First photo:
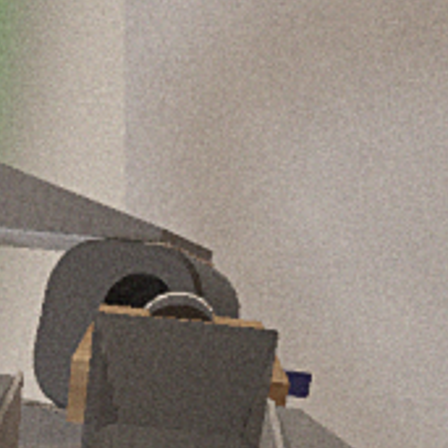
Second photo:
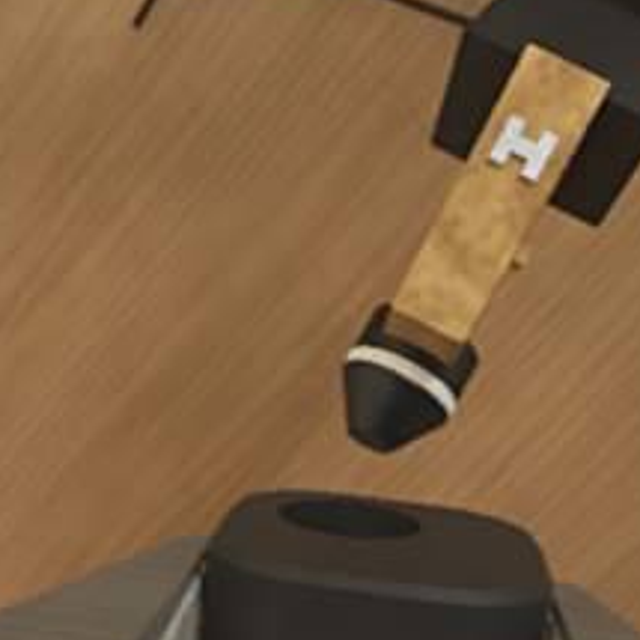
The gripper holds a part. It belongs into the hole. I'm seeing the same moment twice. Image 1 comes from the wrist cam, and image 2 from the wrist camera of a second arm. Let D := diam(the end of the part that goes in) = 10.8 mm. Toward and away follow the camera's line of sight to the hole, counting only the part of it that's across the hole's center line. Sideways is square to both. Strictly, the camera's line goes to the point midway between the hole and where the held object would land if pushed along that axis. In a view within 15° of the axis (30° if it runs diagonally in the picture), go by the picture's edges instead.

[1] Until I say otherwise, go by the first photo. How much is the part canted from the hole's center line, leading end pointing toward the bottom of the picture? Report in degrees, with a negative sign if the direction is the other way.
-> -15
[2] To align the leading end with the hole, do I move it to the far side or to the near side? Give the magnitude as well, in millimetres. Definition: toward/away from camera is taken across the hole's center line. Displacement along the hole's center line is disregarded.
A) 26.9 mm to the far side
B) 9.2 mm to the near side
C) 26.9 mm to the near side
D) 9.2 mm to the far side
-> D
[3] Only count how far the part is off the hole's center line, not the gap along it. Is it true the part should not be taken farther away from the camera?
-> No
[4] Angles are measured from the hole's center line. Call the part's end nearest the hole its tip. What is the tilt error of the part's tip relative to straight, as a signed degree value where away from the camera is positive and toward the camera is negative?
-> +31°
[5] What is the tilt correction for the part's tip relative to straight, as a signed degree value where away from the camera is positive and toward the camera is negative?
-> -31°
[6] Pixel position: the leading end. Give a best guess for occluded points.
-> (178, 320)
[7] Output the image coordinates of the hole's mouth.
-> (136, 313)
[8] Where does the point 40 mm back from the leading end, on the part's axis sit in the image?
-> (173, 424)
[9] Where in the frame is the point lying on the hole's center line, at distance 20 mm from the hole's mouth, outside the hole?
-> (71, 290)
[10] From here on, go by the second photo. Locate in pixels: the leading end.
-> (368, 441)
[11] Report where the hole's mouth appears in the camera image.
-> (349, 518)
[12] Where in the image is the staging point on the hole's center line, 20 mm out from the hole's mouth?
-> (381, 276)
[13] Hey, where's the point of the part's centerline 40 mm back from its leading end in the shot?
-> (567, 78)
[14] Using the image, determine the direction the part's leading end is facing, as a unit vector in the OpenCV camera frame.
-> [-0.48, 0.87, -0.10]
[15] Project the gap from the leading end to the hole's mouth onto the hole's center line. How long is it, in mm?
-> 5.0 mm
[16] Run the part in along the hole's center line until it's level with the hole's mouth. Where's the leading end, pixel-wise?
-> (361, 495)
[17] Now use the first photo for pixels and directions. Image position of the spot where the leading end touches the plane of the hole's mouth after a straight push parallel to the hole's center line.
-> (192, 325)
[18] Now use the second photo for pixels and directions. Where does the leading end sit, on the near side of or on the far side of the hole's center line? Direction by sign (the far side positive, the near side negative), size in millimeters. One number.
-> +9.2
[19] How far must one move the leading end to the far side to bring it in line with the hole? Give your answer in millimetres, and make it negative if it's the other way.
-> -9.2
